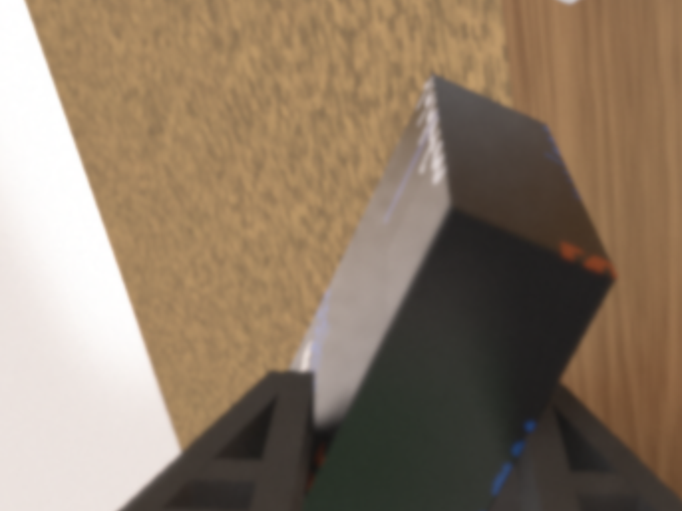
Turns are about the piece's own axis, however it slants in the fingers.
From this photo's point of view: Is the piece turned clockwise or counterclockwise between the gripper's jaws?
Clockwise

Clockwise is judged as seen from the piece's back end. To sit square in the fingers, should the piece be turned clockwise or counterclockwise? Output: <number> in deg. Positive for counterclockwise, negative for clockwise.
23

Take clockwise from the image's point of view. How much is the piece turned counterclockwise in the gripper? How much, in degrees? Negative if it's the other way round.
-23
